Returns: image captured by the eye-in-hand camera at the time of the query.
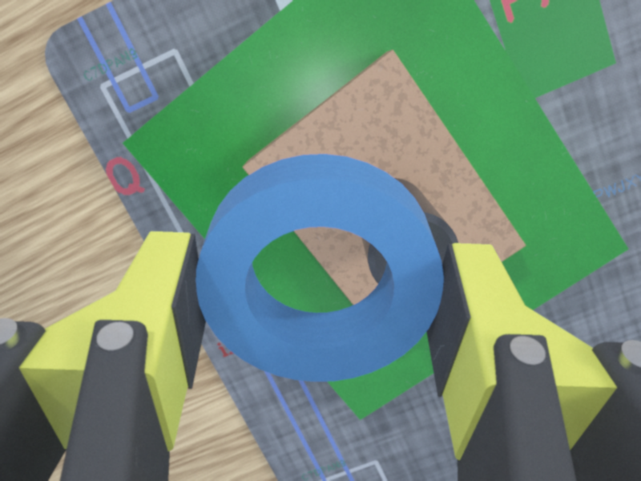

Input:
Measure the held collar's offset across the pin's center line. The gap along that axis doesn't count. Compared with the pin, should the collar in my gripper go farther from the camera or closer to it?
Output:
It should go farther from the camera.
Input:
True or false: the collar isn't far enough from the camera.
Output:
True
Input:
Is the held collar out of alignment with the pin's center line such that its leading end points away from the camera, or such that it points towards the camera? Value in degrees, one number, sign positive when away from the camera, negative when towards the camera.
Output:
-13
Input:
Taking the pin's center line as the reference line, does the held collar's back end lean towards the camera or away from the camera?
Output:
Away
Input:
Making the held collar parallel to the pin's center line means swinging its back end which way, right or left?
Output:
Right
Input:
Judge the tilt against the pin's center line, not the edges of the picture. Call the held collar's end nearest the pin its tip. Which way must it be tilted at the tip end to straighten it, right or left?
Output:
left
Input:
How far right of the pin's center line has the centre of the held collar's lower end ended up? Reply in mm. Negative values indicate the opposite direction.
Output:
-19.6
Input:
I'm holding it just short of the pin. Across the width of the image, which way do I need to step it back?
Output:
To the right.
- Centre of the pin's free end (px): (414, 258)
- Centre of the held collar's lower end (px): (319, 259)
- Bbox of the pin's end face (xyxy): [375, 219, 454, 294]
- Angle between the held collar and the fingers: 12°
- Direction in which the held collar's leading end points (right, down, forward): [0.00, -0.51, 0.86]
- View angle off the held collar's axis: 32°
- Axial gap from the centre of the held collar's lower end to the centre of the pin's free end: 26.3 mm
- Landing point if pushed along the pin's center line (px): (319, 222)
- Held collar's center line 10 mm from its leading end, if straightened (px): (319, 278)
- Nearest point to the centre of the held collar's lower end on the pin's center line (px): (437, 302)
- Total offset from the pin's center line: 24.8 mm
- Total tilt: 13°
